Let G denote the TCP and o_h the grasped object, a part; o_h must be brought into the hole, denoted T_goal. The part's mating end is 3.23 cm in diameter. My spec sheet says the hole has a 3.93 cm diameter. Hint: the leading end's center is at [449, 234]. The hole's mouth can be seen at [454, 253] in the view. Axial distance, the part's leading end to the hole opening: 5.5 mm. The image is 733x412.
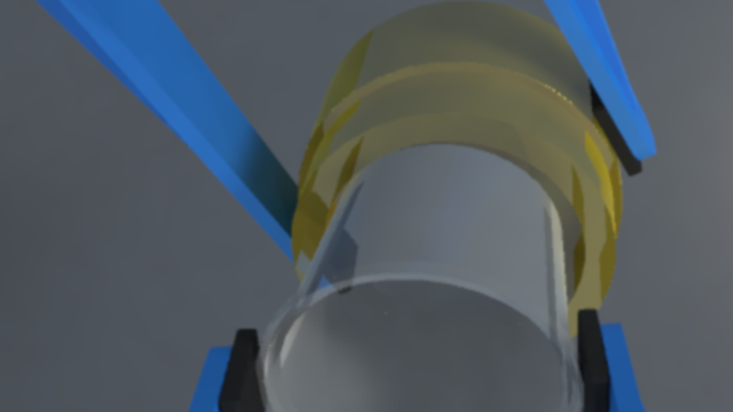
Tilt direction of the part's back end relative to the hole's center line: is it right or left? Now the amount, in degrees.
left, 1 degree

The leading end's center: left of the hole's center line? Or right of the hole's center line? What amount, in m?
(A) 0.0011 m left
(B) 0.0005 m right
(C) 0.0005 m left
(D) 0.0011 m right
A

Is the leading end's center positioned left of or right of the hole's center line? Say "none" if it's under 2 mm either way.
none

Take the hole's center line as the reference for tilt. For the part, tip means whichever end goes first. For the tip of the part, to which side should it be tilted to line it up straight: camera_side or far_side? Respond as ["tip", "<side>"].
["tip", "far_side"]

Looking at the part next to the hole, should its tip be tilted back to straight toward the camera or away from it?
Its tip should be tilted back away from the camera.

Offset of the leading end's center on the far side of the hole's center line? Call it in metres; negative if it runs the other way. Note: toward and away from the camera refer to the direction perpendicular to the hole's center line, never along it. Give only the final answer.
-0.0073

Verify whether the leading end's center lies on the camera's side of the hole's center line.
yes
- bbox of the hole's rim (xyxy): [323, 141, 585, 354]
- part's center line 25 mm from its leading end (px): [425, 365]
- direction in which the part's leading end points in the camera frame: [0.02, -0.59, 0.81]
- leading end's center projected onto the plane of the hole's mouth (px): [452, 212]
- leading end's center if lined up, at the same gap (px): [451, 276]
